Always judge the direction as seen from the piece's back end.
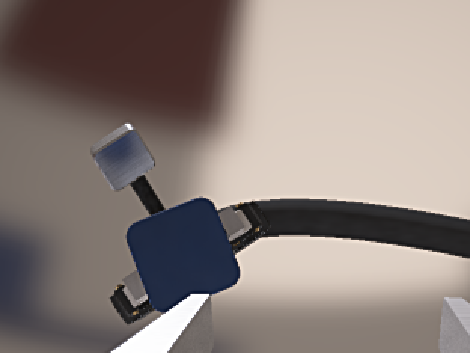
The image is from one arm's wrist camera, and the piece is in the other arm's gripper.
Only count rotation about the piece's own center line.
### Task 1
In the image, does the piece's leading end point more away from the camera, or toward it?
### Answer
Toward
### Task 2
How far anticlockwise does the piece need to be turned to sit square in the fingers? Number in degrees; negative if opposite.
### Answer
-12
